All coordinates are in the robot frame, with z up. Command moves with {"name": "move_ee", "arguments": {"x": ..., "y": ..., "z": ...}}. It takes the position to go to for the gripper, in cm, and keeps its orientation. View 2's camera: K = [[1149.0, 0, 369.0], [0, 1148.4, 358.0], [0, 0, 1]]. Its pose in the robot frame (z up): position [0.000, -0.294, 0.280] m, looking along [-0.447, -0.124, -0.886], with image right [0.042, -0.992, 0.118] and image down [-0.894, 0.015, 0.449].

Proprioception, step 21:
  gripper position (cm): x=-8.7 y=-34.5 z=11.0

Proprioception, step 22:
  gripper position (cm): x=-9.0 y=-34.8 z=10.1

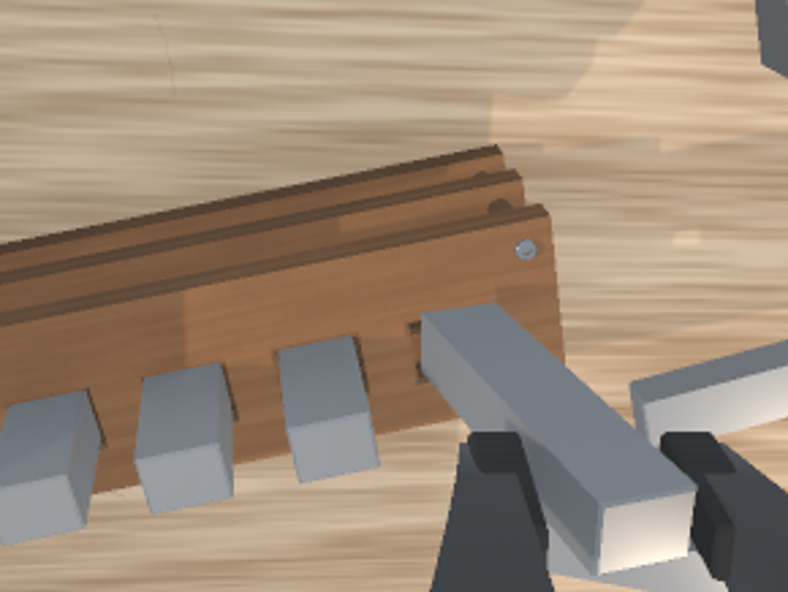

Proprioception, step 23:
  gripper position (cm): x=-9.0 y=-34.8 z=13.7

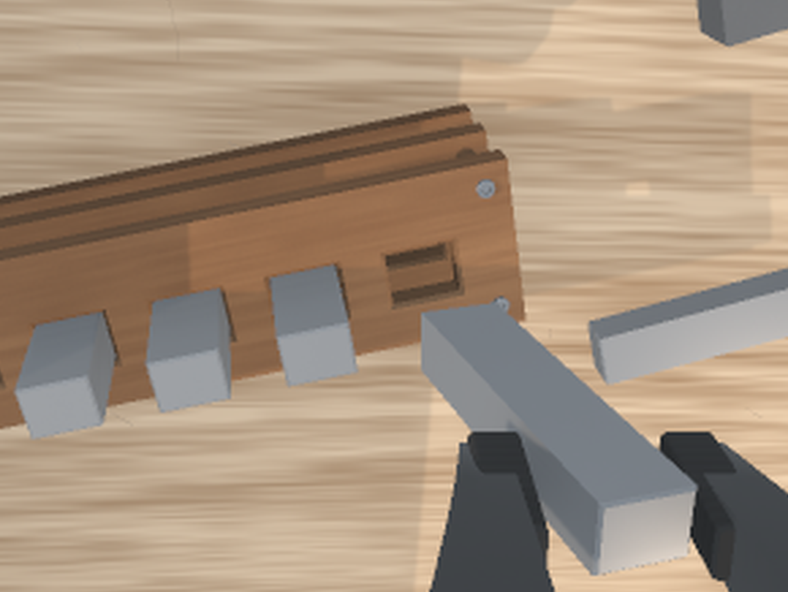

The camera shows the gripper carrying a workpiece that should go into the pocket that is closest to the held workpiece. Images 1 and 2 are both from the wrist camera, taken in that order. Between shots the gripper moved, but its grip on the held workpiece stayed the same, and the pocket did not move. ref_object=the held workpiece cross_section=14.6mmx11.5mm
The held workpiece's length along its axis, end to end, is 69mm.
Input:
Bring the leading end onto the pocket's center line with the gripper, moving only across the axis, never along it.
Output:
{"name": "move_ee", "arguments": {"x": -9.7, "y": -34.9, "z": 13.7}}
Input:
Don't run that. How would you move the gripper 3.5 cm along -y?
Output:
{"name": "move_ee", "arguments": {"x": -9.0, "y": -38.3, "z": 13.7}}
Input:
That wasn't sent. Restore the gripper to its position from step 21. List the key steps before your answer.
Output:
Now at x=-9.0 y=-34.8 z=13.7
Move by x=0.3 y=0.3 z=-2.7
x: -9.0 + 0.3 = -8.7
y: -34.8 + 0.3 = -34.5
z: 13.7 - 2.7 = 11.0
=> {"name": "move_ee", "arguments": {"x": -8.7, "y": -34.5, "z": 11.0}}
